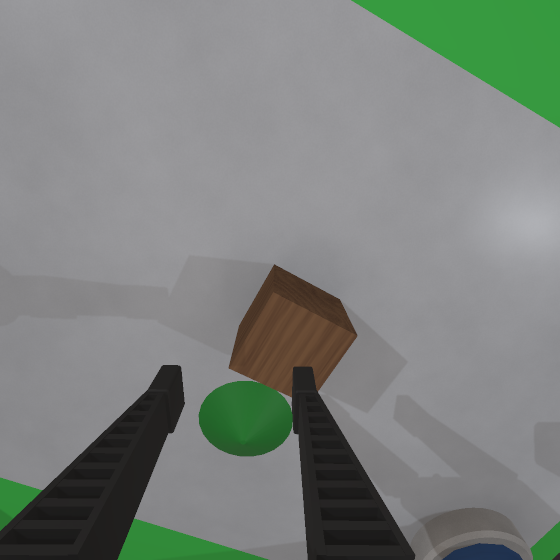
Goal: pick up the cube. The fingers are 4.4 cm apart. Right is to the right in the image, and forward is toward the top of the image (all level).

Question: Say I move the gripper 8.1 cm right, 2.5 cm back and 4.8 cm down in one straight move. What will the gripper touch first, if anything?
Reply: The cube
